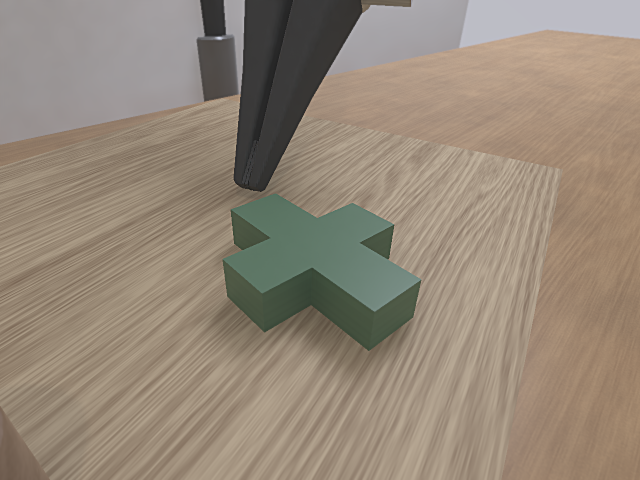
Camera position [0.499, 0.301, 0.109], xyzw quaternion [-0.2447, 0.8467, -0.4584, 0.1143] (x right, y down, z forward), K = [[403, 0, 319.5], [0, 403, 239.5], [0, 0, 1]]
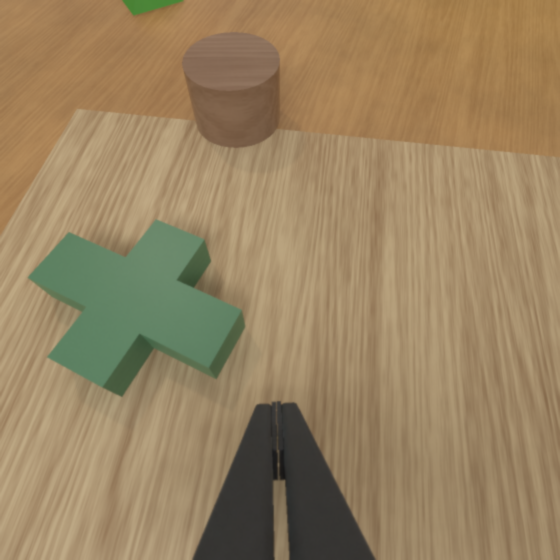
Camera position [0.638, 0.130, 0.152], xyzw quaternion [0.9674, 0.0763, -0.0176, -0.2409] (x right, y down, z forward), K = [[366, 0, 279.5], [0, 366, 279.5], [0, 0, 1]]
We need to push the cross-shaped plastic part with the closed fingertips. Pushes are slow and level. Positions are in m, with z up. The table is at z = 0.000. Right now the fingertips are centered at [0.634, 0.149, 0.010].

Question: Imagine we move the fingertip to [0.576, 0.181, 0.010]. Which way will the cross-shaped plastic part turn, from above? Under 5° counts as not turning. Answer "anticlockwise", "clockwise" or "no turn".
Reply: no turn

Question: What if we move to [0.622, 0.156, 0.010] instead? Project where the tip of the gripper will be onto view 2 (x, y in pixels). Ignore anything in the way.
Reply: [248, 387]

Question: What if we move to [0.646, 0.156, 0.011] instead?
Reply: [312, 399]

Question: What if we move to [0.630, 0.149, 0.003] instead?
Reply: [265, 415]

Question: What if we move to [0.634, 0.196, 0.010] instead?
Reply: [294, 298]
